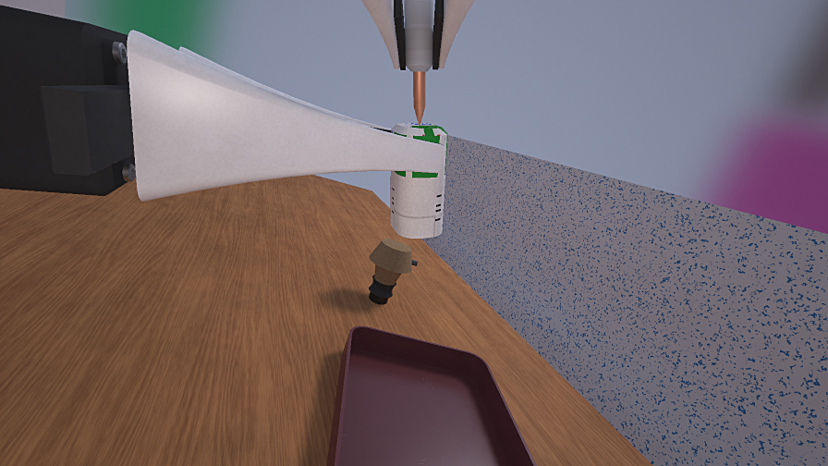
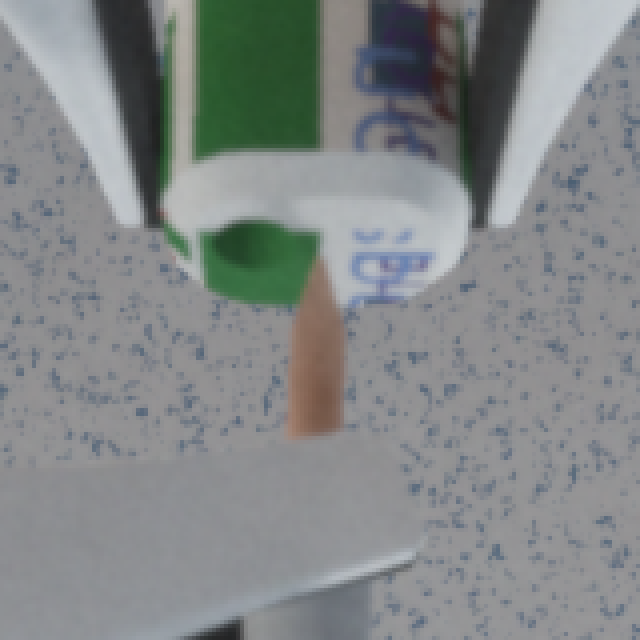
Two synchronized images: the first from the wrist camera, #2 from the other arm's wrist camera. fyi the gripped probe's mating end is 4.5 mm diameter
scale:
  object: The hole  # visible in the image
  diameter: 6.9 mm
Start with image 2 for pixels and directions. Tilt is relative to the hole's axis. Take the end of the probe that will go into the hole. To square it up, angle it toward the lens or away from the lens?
Toward the lens
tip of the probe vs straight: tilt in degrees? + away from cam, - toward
+3.0°
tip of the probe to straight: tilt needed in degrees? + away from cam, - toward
-3.0°
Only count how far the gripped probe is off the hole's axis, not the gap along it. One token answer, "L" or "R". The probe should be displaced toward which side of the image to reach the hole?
L
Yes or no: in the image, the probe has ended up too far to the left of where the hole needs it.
No
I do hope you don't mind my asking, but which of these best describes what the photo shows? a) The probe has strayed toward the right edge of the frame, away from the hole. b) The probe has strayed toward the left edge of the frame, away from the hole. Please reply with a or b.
a
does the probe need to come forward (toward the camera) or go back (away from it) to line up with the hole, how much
forward, 1.7 mm
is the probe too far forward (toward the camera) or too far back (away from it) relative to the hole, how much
too far back, 1.7 mm
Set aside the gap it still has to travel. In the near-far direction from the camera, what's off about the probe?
It's too far from the camera.
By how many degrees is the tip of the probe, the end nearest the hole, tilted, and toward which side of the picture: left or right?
1.9° to the right
